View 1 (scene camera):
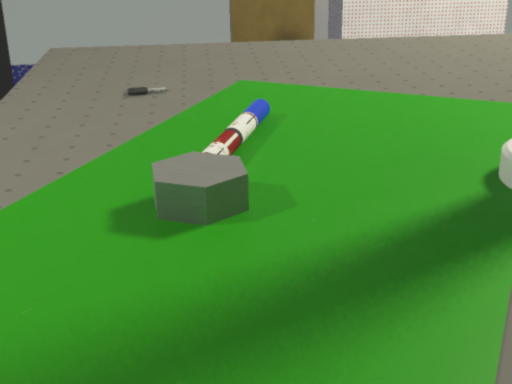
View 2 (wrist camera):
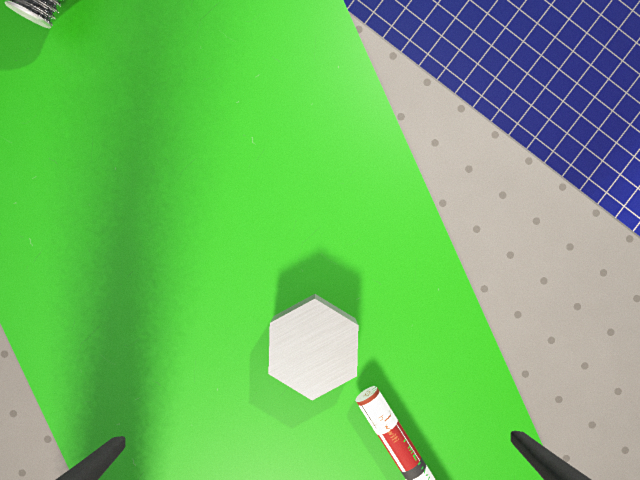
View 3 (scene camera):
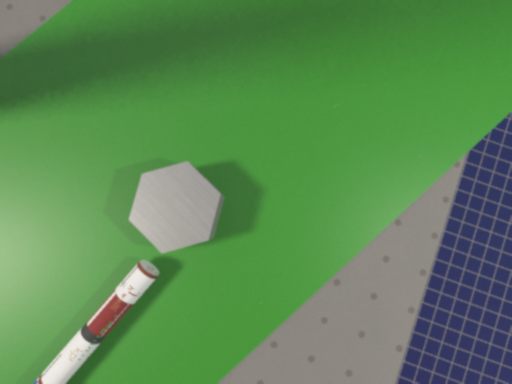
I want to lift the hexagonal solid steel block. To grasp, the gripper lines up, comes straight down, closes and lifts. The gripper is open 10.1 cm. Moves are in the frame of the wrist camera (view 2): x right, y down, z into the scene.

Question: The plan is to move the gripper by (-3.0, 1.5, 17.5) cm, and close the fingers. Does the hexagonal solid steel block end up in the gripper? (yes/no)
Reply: no

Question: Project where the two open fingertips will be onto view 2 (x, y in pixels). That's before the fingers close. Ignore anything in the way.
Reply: (188, 349) and (351, 347)

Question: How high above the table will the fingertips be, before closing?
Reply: 1.3 cm

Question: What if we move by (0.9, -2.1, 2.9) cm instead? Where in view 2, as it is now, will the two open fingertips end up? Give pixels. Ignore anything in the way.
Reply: (190, 341) and (504, 337)

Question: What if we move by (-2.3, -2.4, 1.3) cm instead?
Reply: (64, 341) and (414, 337)

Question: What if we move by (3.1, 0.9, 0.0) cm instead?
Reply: (242, 477) and (627, 471)

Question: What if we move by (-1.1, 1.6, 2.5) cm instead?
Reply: (121, 460) and (442, 456)
